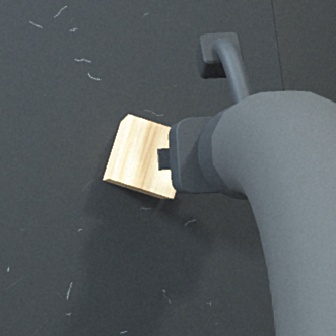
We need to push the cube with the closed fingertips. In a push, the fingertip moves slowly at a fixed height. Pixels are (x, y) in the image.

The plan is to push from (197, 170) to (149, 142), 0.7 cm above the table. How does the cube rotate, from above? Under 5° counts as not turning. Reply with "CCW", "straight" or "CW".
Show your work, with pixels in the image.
In the image, it goes mostly left.
The center of mass is at (145, 158). Projected to the push's height, it's at (141, 159).
The push's line passes above the center of mass.
Pushing left, above the center of mass, turns it counterclockwise.
Answer: CCW
